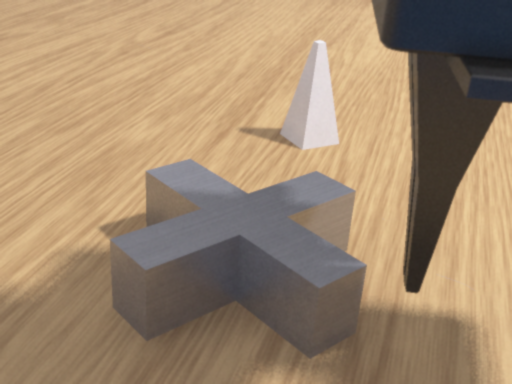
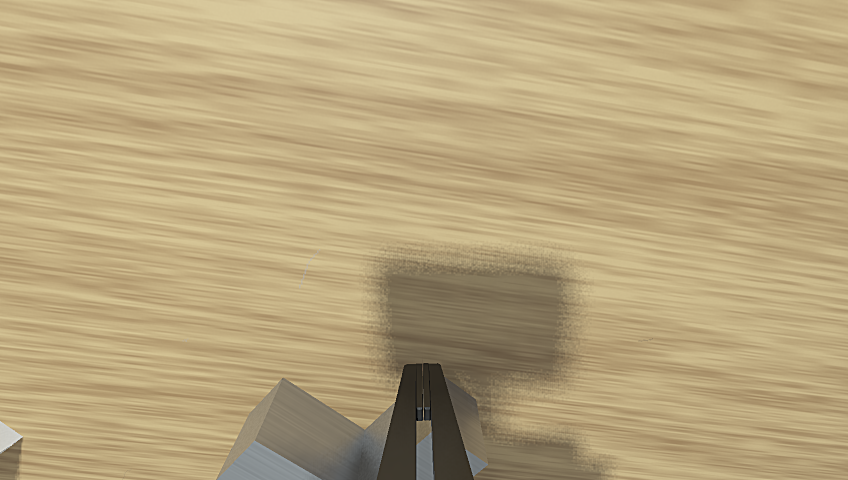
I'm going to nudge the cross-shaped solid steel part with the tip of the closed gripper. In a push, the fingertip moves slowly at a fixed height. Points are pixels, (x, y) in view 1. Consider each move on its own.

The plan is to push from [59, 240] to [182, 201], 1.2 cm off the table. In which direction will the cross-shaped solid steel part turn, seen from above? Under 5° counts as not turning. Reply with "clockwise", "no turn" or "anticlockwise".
clockwise

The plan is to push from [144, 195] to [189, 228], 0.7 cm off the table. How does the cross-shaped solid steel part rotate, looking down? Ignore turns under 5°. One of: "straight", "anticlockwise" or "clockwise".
straight

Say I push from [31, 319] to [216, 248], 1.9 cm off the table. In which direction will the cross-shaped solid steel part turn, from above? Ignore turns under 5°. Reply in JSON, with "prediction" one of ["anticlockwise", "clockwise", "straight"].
{"prediction": "straight"}

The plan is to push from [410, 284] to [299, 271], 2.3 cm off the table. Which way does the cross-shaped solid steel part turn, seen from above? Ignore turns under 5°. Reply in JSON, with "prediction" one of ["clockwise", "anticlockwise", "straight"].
{"prediction": "clockwise"}

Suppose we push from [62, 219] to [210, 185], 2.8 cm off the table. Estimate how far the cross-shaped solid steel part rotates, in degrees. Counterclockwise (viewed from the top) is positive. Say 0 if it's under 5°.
-22

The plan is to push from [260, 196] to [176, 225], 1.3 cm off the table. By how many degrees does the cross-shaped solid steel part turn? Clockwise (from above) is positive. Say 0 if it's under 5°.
-26

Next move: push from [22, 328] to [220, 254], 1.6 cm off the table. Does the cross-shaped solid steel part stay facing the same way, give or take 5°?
Yes

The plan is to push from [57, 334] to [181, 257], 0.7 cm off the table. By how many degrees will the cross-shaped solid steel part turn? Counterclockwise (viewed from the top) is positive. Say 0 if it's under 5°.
-22

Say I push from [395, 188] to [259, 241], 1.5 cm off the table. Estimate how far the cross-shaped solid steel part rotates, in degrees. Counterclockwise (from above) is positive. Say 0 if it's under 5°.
0

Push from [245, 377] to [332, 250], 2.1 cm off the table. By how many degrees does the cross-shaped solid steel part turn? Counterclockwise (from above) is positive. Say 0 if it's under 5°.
35

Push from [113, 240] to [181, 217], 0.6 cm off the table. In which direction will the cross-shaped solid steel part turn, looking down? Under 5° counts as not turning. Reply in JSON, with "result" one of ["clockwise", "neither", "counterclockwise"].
{"result": "clockwise"}

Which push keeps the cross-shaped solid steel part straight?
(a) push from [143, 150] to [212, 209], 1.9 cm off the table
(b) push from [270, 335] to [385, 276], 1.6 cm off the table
(a)

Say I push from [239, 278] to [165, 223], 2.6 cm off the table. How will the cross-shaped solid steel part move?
It slides, and turns clockwise by about 35° (seen from above).

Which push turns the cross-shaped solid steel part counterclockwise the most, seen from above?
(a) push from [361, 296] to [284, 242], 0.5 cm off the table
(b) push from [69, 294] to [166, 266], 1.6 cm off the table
(a)
